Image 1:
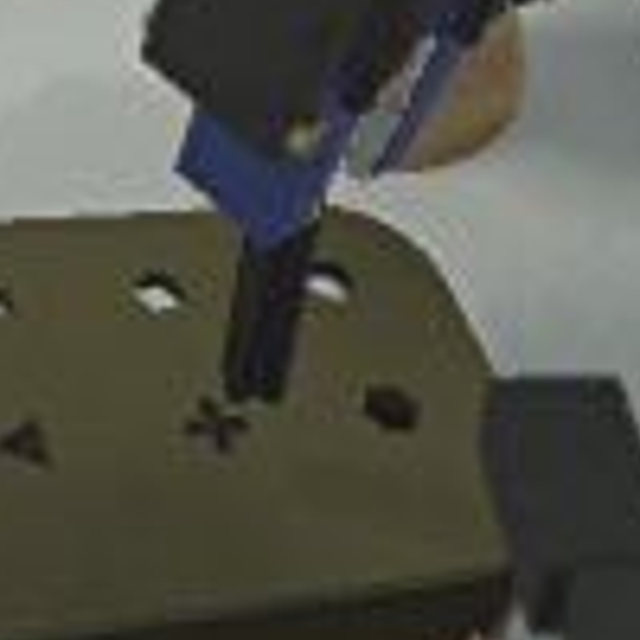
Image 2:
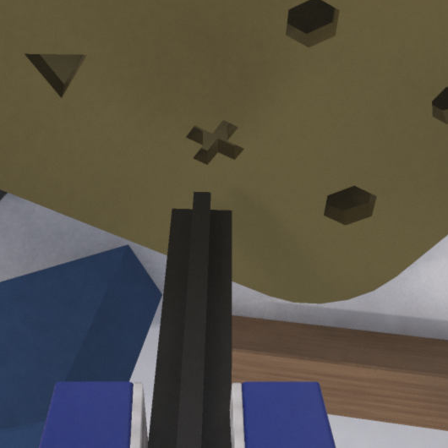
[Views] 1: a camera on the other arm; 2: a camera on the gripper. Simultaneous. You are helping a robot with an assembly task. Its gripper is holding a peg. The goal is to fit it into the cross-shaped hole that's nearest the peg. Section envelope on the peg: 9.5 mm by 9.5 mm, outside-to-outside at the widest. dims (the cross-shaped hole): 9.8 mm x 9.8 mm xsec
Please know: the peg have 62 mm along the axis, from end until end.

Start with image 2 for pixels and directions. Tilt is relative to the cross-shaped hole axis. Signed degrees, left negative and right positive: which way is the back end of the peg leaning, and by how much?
-2°
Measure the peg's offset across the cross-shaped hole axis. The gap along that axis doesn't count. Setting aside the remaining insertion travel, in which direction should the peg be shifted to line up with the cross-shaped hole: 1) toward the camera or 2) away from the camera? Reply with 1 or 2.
1
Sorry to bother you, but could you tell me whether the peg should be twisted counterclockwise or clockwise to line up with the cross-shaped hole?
Clockwise
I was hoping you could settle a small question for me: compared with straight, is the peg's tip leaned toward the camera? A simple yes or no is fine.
No
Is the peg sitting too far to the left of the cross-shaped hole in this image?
Yes
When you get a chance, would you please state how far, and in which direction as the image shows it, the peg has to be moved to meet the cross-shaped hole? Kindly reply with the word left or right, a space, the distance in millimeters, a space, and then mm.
right 2.3 mm
